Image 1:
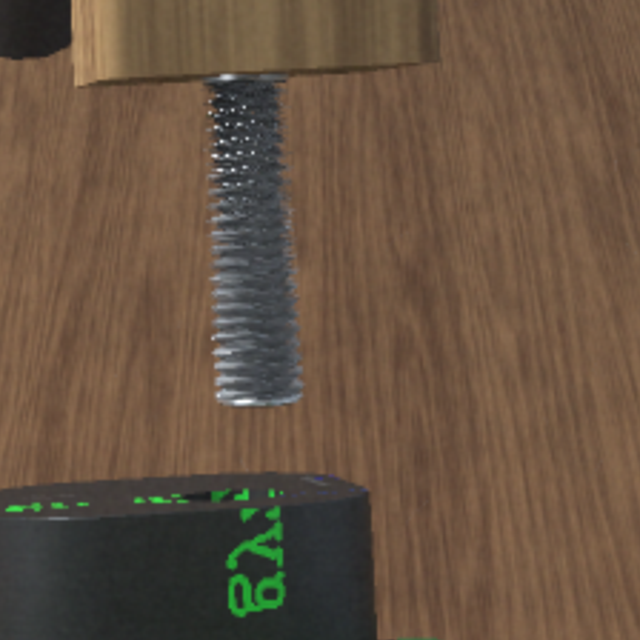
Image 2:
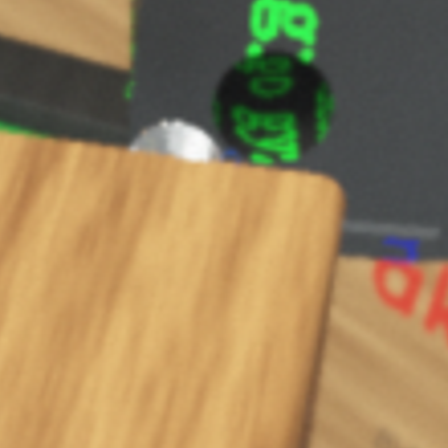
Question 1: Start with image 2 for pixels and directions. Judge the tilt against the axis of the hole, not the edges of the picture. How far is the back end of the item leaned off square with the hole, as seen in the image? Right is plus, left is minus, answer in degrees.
-6°

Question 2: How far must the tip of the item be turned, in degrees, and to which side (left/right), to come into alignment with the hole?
6 degrees, left

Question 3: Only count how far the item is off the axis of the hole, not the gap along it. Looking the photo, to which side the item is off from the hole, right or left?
Left

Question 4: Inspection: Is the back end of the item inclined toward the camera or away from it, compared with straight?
The back end is inclined 2° toward the camera.

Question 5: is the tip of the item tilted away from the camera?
yes
